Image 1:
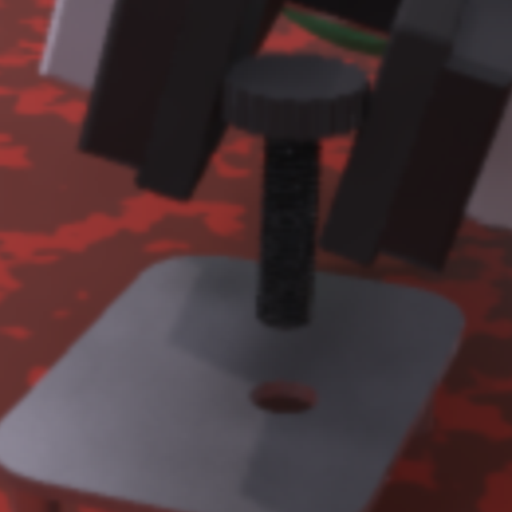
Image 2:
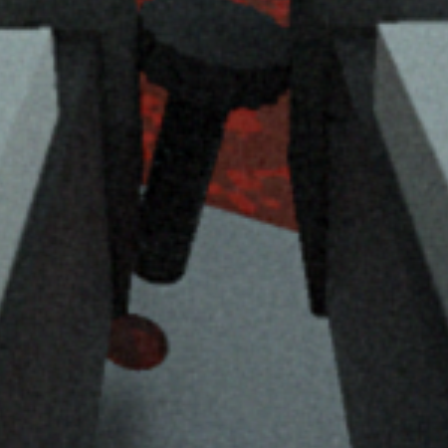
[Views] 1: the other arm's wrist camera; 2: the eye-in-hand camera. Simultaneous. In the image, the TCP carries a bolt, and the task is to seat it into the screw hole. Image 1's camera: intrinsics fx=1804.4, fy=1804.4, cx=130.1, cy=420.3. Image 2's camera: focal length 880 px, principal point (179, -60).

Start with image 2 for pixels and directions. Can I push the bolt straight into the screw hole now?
Yes. It's lined up and straight, so guide it straight in.
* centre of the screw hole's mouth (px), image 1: (283, 397)
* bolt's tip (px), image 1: (284, 318)
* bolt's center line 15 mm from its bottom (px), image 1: (290, 183)
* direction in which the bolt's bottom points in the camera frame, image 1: [0.00, 0.87, 0.49]
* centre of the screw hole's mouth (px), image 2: (133, 341)
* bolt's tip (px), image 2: (156, 265)
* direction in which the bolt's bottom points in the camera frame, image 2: [-0.22, 0.92, 0.33]
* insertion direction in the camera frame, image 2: [-0.22, 0.92, 0.33]
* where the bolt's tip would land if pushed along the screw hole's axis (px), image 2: (136, 339)
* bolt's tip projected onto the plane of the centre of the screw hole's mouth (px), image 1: (280, 398)
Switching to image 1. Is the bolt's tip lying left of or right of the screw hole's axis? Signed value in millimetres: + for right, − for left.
0
